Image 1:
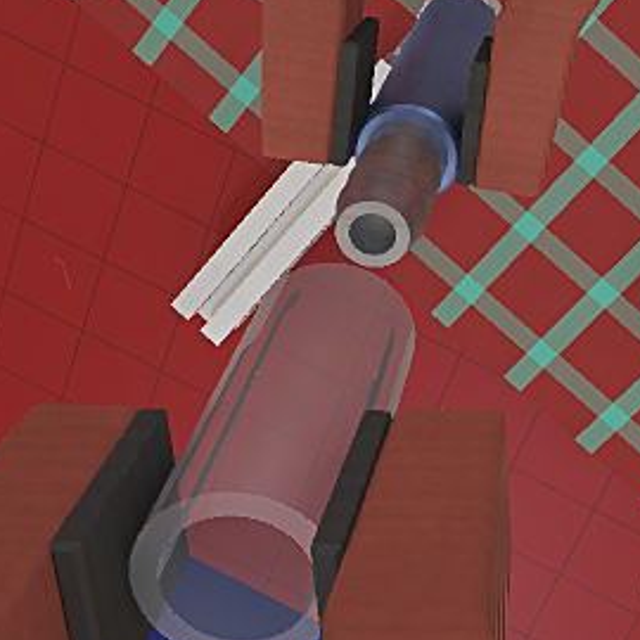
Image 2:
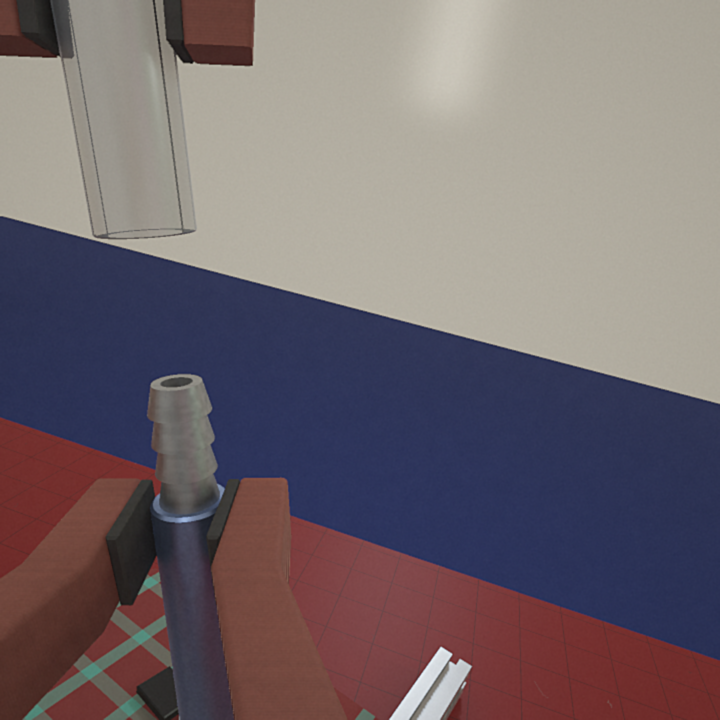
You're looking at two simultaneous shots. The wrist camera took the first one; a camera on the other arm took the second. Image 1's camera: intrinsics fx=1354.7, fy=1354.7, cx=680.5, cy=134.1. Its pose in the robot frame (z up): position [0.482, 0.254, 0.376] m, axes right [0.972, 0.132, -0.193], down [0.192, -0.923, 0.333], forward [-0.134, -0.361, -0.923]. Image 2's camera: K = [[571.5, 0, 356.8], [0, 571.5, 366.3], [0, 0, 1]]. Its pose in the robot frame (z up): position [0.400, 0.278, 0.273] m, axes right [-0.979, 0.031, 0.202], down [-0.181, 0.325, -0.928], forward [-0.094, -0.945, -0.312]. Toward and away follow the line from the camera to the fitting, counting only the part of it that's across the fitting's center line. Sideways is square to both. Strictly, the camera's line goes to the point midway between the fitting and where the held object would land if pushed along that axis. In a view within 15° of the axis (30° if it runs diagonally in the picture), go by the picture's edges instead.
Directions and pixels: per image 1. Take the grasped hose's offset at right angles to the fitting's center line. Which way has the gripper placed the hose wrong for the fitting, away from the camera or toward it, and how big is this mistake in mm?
Toward the camera, 3 mm.

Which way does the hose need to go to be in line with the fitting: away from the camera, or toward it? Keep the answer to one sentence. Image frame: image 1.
It needs to go away from the camera.

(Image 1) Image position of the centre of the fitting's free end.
(372, 234)

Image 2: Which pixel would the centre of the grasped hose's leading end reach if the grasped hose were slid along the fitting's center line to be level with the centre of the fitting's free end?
(165, 387)

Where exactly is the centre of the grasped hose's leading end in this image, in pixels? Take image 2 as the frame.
(146, 233)

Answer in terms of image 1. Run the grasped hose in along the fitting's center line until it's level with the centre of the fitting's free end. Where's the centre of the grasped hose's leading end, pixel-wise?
(385, 217)

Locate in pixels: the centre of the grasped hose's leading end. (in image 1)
(336, 331)

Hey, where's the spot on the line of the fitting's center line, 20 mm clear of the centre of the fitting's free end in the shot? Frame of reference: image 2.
(164, 277)

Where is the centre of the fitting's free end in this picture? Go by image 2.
(176, 382)

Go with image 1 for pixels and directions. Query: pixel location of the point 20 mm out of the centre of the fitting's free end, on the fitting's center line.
(338, 314)

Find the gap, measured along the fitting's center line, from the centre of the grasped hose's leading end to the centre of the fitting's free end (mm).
28 mm

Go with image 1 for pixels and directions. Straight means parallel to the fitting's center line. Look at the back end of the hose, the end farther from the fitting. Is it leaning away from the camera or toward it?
Toward it
